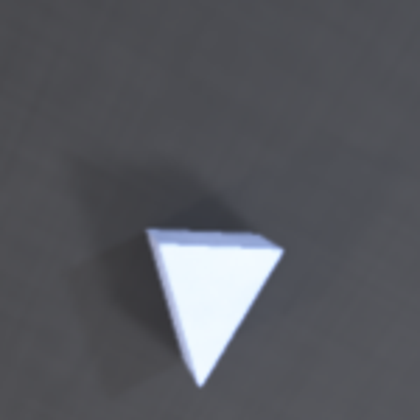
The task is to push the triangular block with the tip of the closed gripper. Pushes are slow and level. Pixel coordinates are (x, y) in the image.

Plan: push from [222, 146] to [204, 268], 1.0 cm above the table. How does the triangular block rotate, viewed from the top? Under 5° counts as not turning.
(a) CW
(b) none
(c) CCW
b
